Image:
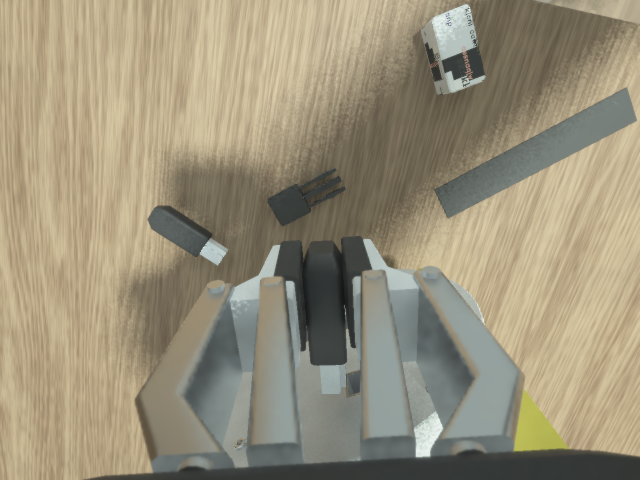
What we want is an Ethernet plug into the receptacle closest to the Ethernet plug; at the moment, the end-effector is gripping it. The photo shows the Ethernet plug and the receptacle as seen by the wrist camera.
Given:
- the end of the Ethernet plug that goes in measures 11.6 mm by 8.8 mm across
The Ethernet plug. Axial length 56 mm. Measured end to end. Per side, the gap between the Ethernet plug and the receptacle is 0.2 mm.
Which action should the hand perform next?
Swing the Ethernet plug's back end 15.0° left and 7.4° away from the camera, pivoting on its tip. Roll it 2.8° counterclockwise, as seen from its back end. Move the Ethernet plug 0.009 m right and 0.005 m away from the camera. Then guide it straight in.
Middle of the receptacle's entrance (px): [355, 382]
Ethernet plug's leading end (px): [331, 382]
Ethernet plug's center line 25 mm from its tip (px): [327, 326]
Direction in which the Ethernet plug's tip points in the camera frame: [0.07, 0.93, 0.36]
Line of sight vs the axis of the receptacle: 52.3°
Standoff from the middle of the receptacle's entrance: 0.008 m
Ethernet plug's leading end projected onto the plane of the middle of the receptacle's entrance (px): [338, 399]
